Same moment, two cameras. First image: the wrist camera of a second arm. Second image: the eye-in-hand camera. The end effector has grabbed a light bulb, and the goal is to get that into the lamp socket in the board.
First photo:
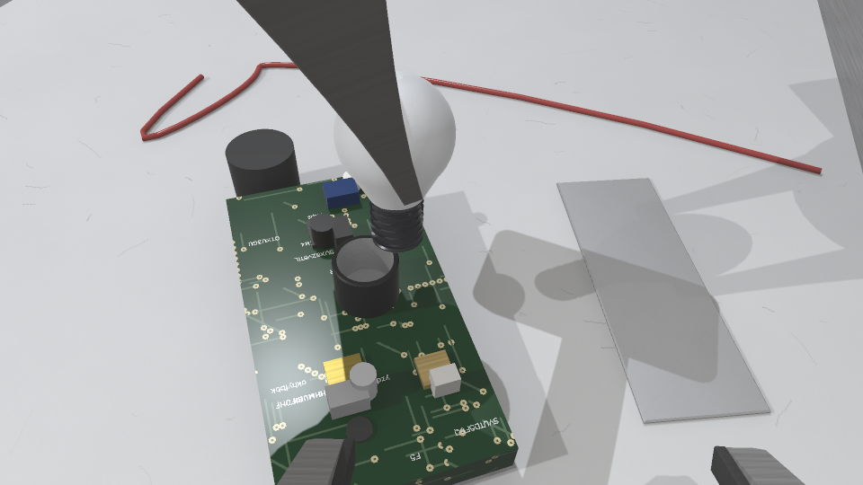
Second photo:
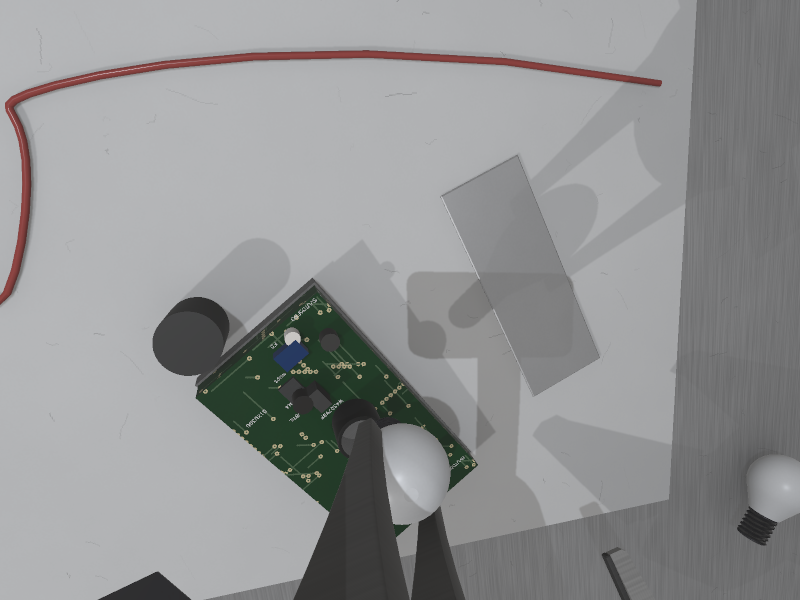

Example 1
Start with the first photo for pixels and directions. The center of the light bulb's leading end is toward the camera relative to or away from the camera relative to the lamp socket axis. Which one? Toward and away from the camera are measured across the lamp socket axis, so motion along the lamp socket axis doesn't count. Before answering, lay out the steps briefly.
The first photo: leading end at (397, 237), lamp socket at (365, 259)
The second photo: leading end at (386, 435), lamp socket at (362, 439)
Let g be the gap along the axis, d the offset away from the first photo's camera, and s the offset to the right in the first photo
s ≈ 8.8 mm
In the first photo it looks 5.2 mm out along the axis: 0.64 g + 0.77 d - 0.03 s = 5.2
In the second photo it looks 1.9 mm out along the axis: 0.53 g - 0.84 d - 0.12 s = 1.9
Solving: g = 7.3 mm, d = 1.1 mm
=> Away
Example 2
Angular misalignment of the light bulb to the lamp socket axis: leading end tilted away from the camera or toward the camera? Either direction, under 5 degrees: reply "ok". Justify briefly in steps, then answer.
If it were straight, the light bulb would be seen about 41° from end-on
It's seen about 52° from end-on
Its rear end leans 52 - 41 = 11° away from the camera, so its leading end points toward the camera
=> Toward
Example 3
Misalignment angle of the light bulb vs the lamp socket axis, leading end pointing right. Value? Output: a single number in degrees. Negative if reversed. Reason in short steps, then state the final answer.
Leading end at (397, 237)
10 mm back along its center line: (396, 206)
If it were straight, that would be at (397, 211)
The difference has a component of 0.3 px left
At about 3.92 px/mm, that's 0.3 / 3.92 = 0.1 mm
Its rear end leans asin(0.1 / 10) = 1° that way, so its leading end points right
=> 1
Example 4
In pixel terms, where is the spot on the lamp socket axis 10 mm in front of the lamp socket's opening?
(363, 234)
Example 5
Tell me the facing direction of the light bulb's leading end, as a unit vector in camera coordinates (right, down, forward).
[-0.01, 0.78, 0.63]
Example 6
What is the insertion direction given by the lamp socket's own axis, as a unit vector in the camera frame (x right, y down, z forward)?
[-0.04, 0.65, 0.76]
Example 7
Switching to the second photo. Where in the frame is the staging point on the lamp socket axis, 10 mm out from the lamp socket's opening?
(367, 453)
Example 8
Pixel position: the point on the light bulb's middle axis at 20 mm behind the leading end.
(396, 457)
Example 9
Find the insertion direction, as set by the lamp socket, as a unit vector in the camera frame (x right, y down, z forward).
[-0.26, -0.27, 0.93]
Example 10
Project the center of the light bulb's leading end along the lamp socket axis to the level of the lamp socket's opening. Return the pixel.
(382, 425)
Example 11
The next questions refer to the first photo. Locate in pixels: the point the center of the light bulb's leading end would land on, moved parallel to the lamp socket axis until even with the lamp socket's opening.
(397, 254)
